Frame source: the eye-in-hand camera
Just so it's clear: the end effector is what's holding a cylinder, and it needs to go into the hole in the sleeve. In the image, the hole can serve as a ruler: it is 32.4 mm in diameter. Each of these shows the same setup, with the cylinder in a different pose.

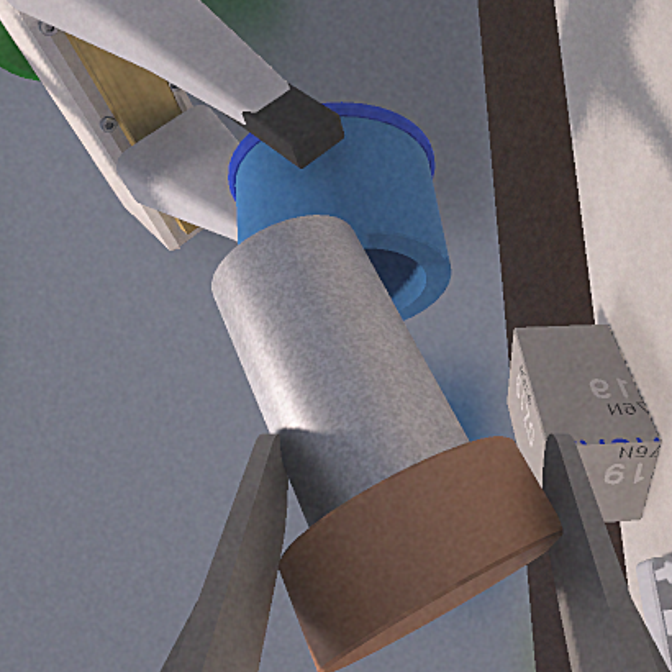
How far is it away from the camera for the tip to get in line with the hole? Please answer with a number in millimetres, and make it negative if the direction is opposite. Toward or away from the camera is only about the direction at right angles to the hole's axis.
19.8

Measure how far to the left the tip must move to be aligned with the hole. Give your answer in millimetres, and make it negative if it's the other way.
-11.1

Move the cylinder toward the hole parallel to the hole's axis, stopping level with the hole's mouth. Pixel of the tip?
(284,244)

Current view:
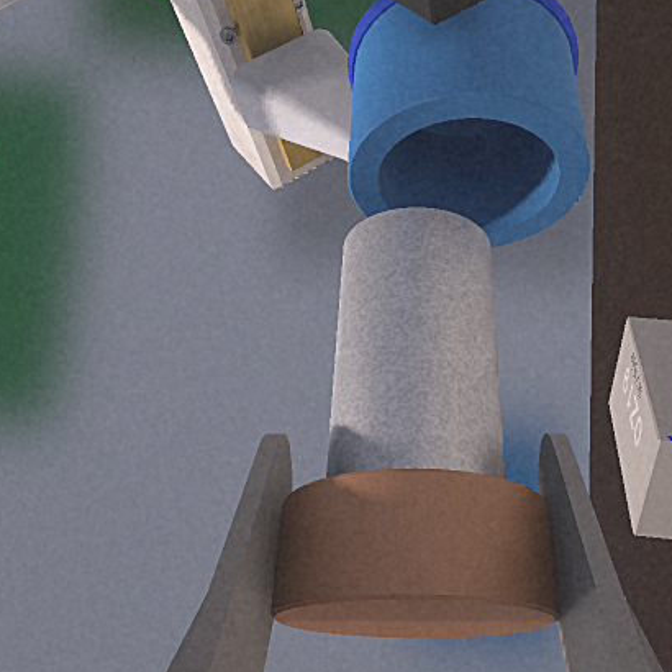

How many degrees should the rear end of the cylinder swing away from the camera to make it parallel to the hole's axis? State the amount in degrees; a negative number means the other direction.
-0.2

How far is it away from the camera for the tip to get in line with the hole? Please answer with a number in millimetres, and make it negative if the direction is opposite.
-8.1

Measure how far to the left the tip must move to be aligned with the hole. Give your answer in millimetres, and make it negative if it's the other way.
-9.4

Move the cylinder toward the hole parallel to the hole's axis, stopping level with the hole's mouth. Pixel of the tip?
(417,211)

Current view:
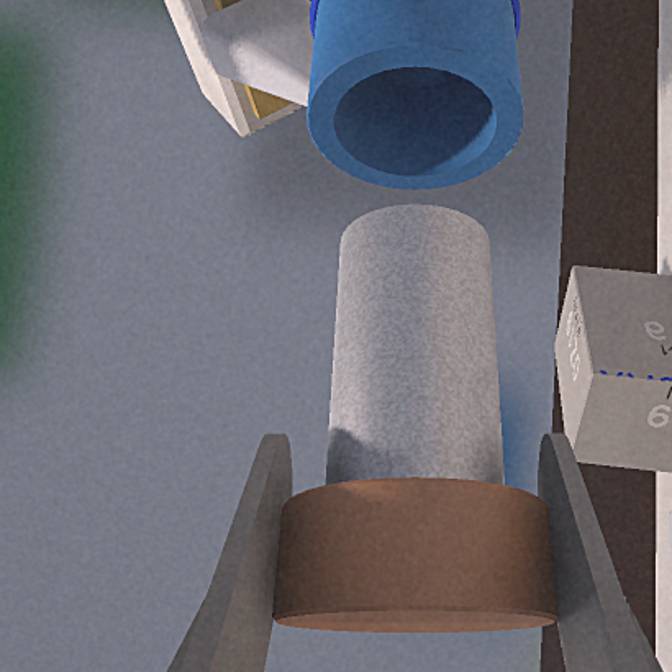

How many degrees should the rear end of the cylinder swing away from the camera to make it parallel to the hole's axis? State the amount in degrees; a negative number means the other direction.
0.0

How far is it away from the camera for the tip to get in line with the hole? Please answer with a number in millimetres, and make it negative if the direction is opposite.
0.0

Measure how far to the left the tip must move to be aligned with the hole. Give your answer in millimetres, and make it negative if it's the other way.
0.0

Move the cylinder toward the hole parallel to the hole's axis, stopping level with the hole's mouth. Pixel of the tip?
(415,126)

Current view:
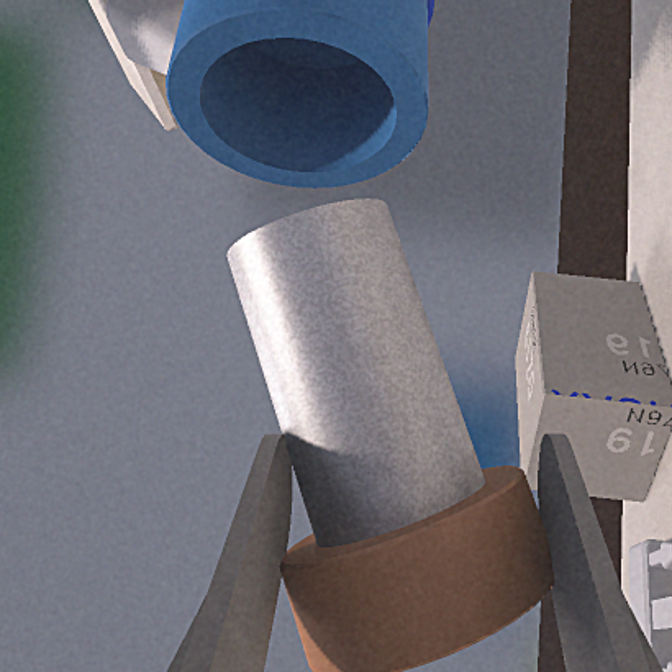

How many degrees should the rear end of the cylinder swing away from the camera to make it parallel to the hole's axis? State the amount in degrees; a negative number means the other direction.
-16.8

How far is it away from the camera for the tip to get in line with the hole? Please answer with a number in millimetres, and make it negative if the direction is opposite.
-6.0

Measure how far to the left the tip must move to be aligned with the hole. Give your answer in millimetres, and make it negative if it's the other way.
3.5

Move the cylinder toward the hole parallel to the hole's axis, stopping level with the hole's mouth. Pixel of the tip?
(317,138)
